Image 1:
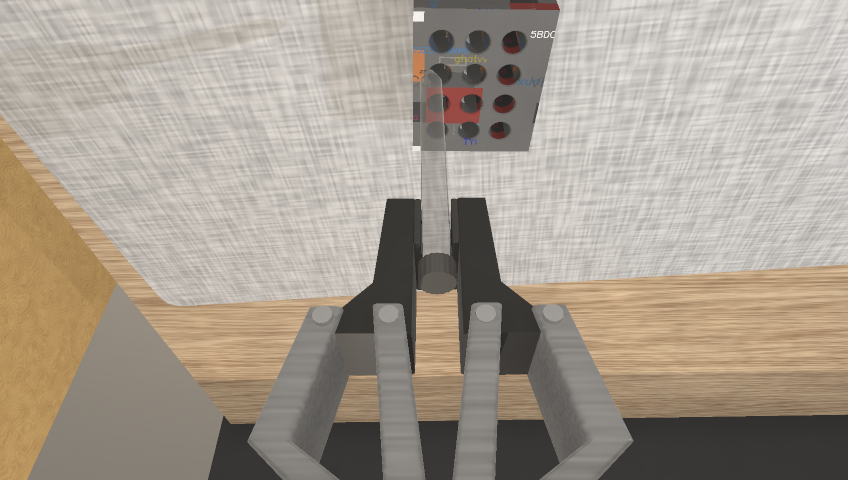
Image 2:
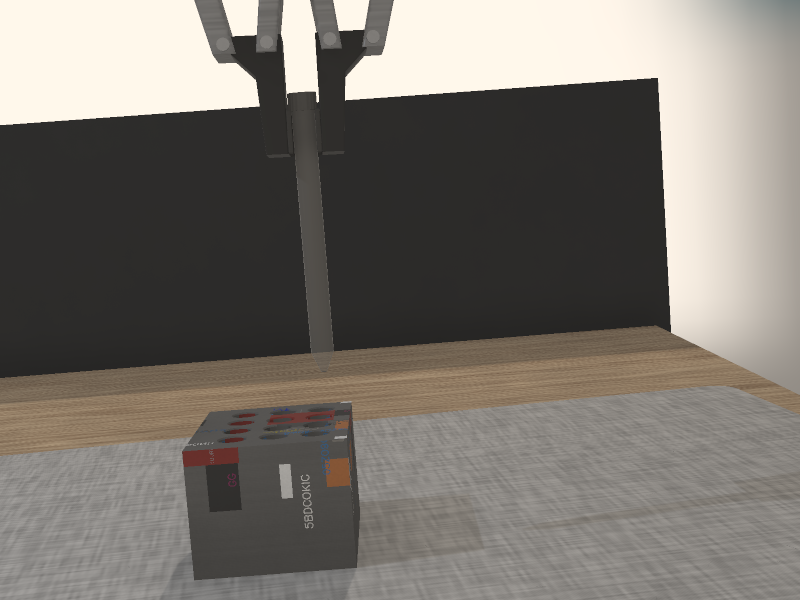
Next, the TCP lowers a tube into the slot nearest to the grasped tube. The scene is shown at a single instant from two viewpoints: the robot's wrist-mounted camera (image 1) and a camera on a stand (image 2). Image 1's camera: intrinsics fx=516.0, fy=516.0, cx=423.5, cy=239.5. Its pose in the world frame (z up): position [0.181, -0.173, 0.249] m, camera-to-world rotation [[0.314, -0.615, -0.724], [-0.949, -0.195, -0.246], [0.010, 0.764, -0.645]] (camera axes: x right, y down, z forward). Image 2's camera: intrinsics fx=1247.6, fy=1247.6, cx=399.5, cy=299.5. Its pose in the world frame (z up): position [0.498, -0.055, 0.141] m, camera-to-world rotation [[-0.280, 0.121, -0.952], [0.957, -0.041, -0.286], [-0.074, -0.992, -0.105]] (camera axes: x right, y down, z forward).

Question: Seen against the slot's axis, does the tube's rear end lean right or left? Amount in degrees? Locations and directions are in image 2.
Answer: 0°
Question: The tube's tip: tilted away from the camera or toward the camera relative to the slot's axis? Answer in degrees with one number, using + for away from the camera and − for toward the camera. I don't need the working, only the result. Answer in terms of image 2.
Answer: 0
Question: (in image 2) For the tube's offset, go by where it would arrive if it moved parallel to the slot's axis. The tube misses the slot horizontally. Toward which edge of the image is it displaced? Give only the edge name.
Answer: right
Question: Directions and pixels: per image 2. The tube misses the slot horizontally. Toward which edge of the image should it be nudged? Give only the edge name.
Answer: left
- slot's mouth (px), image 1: (441, 42)
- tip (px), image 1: (430, 72)
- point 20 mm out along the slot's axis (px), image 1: (443, 68)
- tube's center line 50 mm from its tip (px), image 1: (433, 156)
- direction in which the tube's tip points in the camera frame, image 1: [-0.01, -0.76, 0.64]
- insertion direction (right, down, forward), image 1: [-0.01, -0.76, 0.64]
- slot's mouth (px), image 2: (315, 432)
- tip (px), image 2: (324, 371)
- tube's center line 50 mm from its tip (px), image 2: (312, 234)
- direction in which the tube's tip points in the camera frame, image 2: [0.07, 0.99, 0.10]
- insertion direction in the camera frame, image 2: [0.07, 0.99, 0.10]
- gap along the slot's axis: 22 mm
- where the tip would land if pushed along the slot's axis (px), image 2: (329, 431)
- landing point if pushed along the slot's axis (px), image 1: (429, 42)
